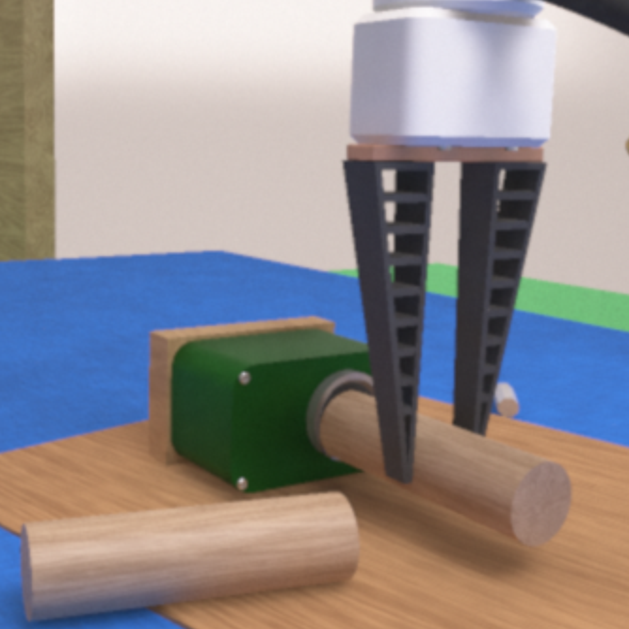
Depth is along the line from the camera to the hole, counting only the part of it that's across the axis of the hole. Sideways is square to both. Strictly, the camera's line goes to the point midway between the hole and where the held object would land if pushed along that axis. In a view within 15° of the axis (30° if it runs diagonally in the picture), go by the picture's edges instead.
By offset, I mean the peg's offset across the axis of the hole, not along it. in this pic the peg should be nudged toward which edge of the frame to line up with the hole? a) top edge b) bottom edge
a
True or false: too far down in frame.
True
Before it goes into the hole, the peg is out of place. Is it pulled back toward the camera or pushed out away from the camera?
Pulled back
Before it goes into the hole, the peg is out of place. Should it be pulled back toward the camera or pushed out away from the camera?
Pushed out
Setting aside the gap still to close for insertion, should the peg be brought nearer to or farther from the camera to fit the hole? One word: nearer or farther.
farther
